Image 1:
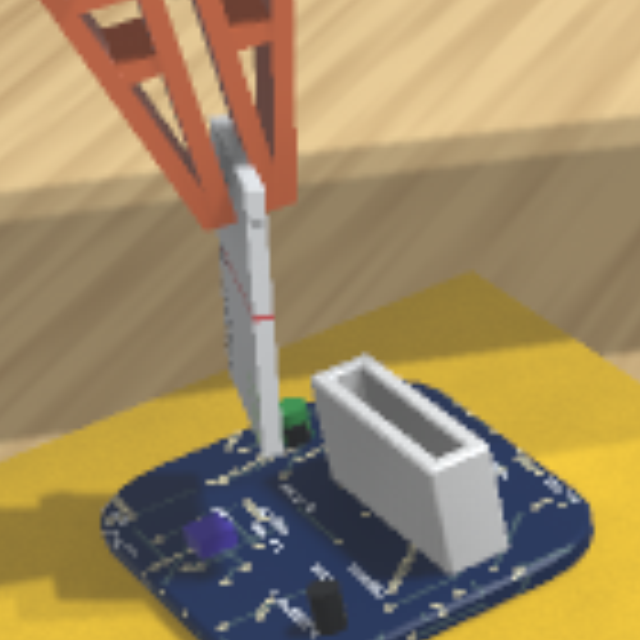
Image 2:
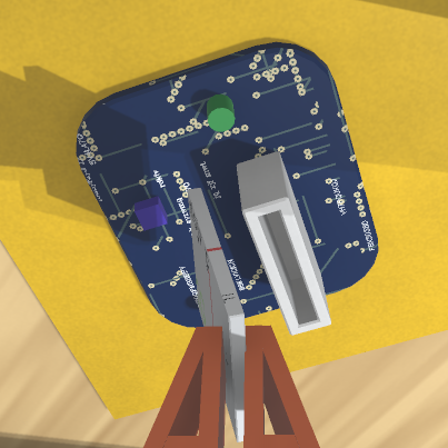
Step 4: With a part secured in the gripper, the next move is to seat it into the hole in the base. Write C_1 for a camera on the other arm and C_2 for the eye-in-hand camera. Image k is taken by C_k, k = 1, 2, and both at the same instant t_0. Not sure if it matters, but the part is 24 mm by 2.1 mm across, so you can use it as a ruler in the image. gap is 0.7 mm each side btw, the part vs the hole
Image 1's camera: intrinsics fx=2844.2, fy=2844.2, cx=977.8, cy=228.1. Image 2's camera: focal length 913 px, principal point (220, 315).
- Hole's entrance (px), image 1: (396, 409)
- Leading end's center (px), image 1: (255, 412)
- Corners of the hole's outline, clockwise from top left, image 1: (331, 375), (359, 364), (464, 444), (436, 457)
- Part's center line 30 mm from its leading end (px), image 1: (236, 167)
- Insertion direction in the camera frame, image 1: [0.09, 0.88, 0.46]
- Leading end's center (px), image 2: (199, 250)
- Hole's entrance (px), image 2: (289, 272)
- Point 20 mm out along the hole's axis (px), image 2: (304, 355)
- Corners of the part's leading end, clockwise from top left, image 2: (187, 189), (200, 186), (210, 306), (198, 308)
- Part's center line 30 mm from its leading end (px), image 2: (237, 373)
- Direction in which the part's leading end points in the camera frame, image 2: [-0.19, -0.62, 0.76]
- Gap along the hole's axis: 1 mm
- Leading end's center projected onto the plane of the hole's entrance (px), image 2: (199, 247)
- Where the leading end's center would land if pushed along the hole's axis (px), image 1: (256, 418)
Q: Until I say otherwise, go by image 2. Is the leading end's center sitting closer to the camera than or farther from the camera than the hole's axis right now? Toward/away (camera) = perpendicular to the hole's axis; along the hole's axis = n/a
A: Closer
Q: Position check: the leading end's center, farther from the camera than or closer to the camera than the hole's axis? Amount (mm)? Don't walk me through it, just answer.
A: Closer, 8 mm
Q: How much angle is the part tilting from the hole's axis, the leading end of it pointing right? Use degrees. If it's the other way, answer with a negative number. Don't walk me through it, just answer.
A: -8
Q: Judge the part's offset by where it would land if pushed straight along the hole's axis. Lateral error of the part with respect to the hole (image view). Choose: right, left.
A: Left
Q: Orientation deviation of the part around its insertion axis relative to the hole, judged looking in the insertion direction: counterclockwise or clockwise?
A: clockwise
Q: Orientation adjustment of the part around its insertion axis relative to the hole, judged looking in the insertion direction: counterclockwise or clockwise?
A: counterclockwise
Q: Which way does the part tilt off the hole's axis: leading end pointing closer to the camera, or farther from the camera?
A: Farther
